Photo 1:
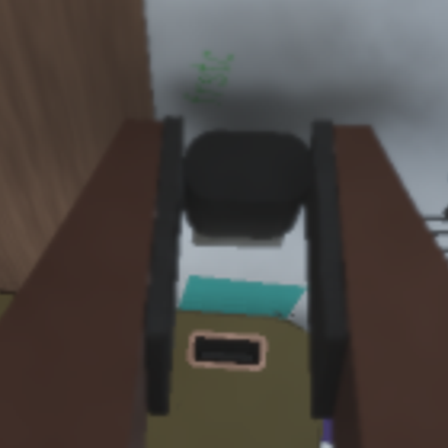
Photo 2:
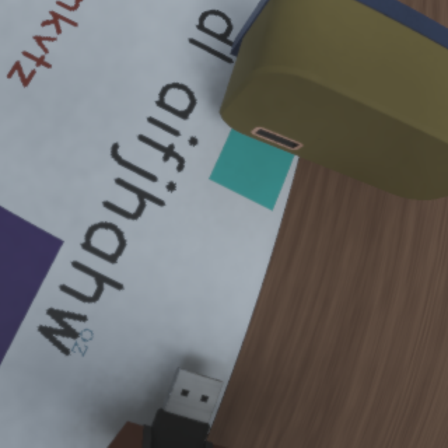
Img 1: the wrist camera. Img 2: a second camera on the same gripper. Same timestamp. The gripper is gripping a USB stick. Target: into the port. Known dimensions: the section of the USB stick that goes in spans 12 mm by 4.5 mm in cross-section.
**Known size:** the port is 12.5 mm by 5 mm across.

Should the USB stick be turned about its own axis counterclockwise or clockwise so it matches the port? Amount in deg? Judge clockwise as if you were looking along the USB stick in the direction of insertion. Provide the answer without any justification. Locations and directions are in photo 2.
2.6° clockwise

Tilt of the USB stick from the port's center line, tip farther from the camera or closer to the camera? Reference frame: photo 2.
Farther

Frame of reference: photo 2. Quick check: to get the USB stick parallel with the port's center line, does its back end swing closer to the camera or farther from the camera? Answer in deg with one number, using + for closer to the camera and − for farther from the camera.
-6.1

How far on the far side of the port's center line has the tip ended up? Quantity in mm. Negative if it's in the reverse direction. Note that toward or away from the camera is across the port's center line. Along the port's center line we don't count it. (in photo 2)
0

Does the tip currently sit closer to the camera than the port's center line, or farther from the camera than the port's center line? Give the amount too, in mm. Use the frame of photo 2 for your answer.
0 mm

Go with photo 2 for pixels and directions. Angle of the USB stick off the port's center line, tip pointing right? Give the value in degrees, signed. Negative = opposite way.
-0.4
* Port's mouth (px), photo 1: (227, 350)
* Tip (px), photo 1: (236, 231)
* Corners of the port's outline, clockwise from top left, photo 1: (194, 336), (261, 340), (259, 365), (192, 360)
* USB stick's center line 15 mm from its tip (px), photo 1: (242, 201)
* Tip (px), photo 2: (200, 374)
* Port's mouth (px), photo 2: (277, 138)
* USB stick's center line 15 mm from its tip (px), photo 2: (180, 426)
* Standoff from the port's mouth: 67 mm
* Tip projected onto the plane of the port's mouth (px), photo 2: (277, 138)
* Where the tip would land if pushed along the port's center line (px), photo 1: (227, 350)
